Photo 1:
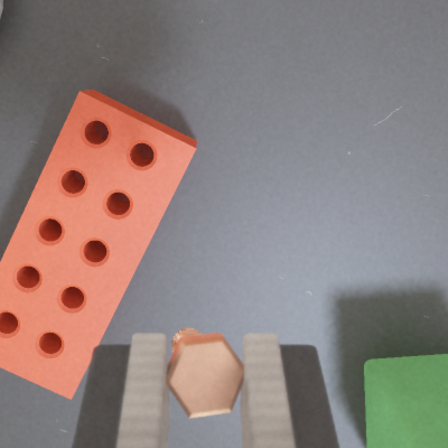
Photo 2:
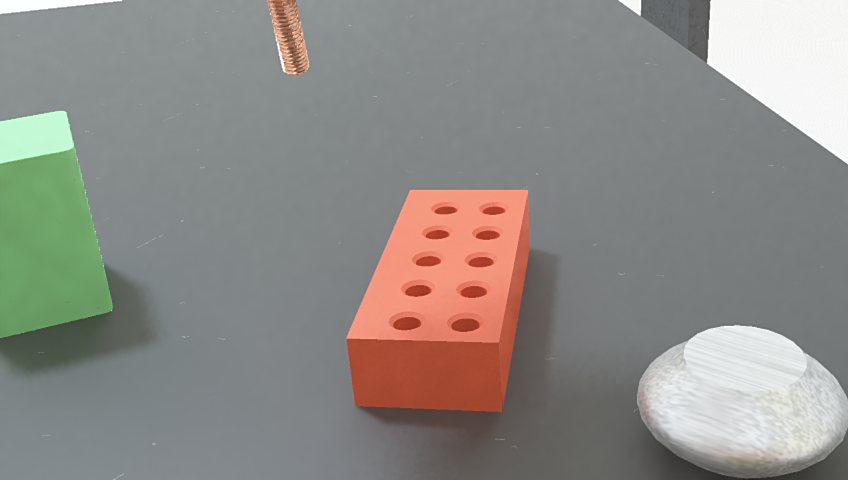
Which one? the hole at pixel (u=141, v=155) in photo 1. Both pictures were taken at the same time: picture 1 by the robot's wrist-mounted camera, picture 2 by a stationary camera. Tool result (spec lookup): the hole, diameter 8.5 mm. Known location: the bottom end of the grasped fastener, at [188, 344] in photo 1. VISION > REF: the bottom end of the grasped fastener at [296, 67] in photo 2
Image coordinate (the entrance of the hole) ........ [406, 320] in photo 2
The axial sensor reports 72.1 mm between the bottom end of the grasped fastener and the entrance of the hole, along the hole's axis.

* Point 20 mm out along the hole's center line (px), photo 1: [135, 164]
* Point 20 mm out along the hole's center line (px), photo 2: [401, 262]
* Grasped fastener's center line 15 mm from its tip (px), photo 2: [287, 24]
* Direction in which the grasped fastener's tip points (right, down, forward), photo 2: [0.08, 0.68, 0.72]
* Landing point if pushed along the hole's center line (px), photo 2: [325, 281]
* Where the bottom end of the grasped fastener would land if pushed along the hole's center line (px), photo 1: [192, 250]
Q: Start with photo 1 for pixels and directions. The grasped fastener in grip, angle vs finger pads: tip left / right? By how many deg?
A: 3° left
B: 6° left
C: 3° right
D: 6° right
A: B
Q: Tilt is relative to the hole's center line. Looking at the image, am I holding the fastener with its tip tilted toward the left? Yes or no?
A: Yes
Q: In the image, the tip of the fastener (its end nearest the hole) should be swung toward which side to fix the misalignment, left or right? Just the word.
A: right
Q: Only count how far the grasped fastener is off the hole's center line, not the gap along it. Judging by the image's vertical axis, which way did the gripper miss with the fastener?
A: Down
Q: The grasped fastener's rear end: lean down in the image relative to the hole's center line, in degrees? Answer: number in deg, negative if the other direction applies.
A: -18
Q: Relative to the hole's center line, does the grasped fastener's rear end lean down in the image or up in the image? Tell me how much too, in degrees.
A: 18° up
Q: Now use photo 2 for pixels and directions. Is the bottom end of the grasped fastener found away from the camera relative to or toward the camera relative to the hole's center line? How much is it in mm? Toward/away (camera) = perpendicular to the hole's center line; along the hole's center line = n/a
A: 30.8 mm away
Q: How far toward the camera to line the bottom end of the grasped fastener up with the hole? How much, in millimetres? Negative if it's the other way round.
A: 30.8
